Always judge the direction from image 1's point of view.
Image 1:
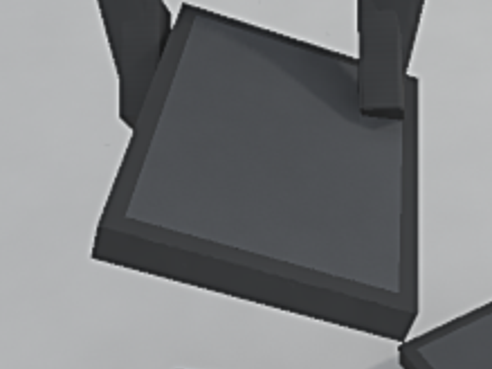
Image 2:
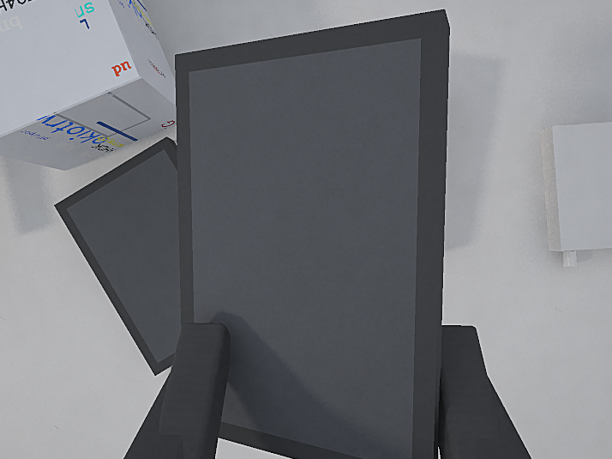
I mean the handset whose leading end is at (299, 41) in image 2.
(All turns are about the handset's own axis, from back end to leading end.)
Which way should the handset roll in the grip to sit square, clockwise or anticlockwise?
anticlockwise

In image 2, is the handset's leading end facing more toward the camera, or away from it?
away
